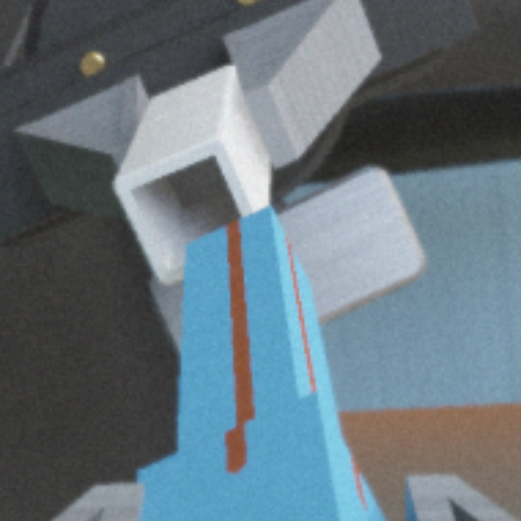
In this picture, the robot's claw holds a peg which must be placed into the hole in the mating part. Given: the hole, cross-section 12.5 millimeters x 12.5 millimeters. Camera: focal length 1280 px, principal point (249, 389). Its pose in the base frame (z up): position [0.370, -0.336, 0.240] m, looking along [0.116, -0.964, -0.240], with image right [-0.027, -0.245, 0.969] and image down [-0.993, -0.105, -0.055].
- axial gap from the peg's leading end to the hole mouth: 8.9 mm
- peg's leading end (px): (248, 264)
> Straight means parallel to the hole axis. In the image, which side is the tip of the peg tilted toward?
Left
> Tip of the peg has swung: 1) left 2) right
1
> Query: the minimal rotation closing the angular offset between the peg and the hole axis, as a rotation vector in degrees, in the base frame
[-2, -1, -2]
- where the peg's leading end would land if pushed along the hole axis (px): (249, 243)
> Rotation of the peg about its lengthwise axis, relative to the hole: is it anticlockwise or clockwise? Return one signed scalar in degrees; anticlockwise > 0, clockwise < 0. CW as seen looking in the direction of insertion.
3
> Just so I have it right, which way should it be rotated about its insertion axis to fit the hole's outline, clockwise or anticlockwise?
Clockwise
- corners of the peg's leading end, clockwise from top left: (185, 245), (270, 204), (310, 284), (227, 322)
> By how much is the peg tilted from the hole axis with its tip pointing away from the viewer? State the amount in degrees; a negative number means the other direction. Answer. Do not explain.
-2
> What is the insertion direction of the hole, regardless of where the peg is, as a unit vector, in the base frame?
[0.51, -0.84, -0.18]
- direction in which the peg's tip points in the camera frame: [-0.03, -0.44, 0.90]
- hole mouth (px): (191, 213)
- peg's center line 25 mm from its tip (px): (255, 343)
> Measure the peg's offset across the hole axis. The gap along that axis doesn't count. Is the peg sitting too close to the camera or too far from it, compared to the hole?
Too far
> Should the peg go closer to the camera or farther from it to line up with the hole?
Closer
